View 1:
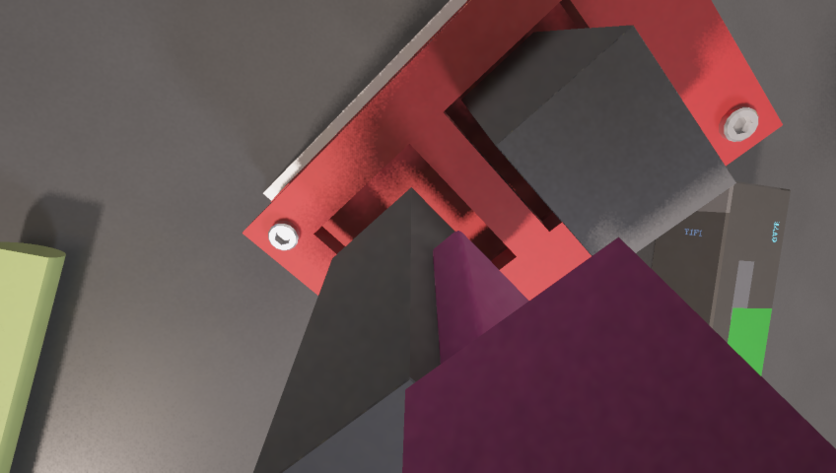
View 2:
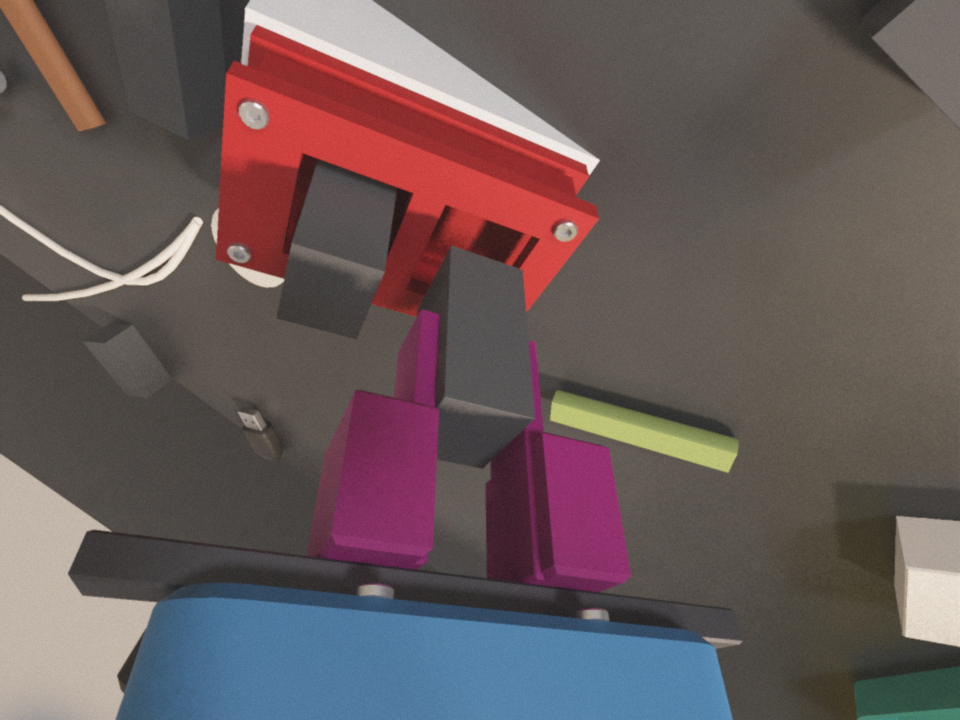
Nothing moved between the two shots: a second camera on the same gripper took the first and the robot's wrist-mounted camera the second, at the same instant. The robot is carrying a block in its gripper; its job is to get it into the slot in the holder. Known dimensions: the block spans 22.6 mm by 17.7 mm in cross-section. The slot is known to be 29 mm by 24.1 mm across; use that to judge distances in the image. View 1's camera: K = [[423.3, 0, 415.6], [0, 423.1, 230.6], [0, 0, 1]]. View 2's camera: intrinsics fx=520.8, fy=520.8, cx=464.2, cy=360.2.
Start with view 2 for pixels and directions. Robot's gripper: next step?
It's lined up and straight, so slide it straight in.
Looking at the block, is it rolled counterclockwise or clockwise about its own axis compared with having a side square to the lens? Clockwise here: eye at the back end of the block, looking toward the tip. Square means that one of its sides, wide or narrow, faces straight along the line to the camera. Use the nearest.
Clockwise
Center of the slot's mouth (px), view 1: (416, 245)
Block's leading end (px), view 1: (419, 269)
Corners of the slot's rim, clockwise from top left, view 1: (313, 234), (409, 143), (516, 256), (422, 329)
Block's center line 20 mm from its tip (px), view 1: (422, 351)
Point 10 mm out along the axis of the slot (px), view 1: (416, 272)
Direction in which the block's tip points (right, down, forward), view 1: [-0.01, -0.41, 0.91]
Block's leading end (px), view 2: (467, 290)
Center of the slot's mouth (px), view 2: (469, 265)
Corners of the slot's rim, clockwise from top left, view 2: (445, 204), (540, 238), (488, 314), (405, 289)
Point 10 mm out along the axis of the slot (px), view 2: (468, 294)
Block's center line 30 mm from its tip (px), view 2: (466, 396)
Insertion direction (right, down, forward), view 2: [0.01, -0.80, 0.60]
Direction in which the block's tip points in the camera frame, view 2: [0.01, -0.79, 0.61]
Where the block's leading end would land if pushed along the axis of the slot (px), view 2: (467, 264)
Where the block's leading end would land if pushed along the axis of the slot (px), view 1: (419, 245)
